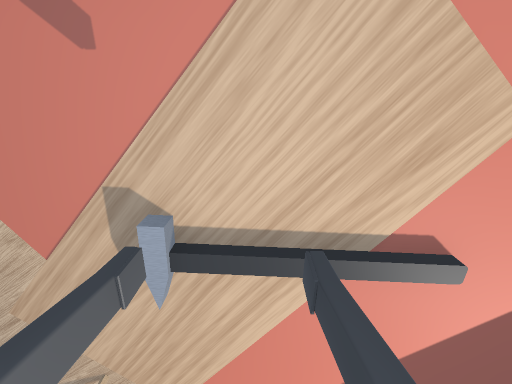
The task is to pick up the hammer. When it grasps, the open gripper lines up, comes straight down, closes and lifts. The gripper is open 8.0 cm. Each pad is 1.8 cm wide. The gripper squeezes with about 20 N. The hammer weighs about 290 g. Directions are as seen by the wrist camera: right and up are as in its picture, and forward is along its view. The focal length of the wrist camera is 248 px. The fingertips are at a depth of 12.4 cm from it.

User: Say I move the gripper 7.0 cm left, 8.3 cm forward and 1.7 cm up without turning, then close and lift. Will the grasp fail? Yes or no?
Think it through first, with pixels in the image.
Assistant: Open fingertips: (105, 214) and (200, 216)
Their height above the table: 0.8 cm
Way in: clear.
The fingers overlap it by 1.4 cm from their tips.
Width at the pads: 2.1 cm
Once gripped, the pads press on it head-on.
Weight: about 290 g
Center of mass: (185, 256), 4.0 cm horizontally from the middle of where it's gripped
The pads can hold that.
Answer: No

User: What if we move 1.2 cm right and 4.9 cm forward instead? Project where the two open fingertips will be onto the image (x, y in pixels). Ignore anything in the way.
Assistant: (192, 242) and (306, 245)

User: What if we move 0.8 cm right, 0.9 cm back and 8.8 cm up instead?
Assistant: (152, 79) and (324, 82)

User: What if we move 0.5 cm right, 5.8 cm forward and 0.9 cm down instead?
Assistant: (186, 252) and (295, 255)

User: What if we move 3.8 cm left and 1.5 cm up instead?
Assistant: (68, 232) and (226, 236)

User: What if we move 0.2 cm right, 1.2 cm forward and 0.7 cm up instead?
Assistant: (158, 243) and (303, 246)

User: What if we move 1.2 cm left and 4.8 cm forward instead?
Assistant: (158, 242) and (273, 245)
